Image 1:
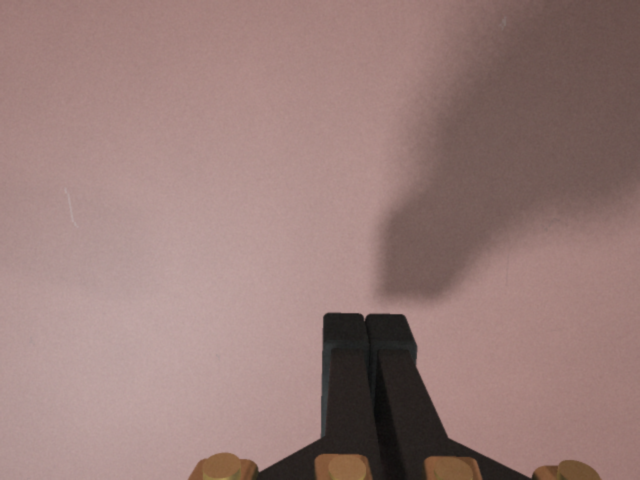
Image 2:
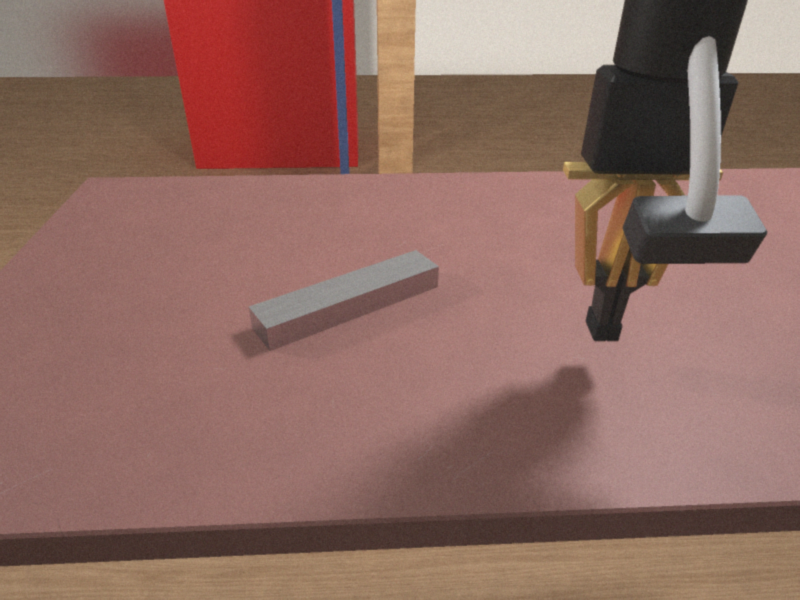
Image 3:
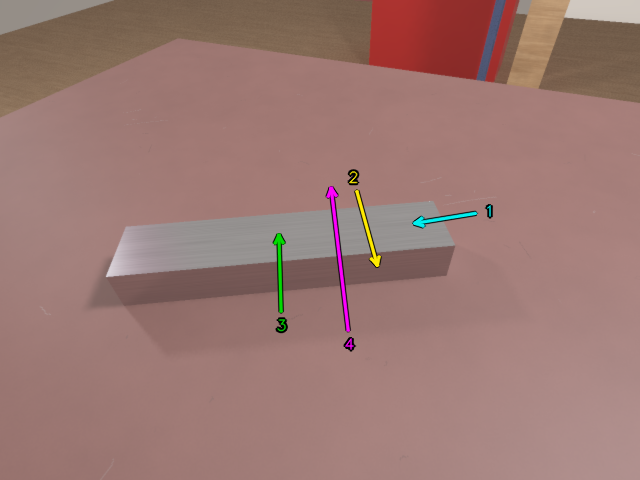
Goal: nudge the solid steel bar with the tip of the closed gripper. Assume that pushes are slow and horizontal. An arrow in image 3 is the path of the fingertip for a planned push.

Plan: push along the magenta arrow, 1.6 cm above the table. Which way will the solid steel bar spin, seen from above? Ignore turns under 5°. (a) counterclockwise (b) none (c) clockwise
a
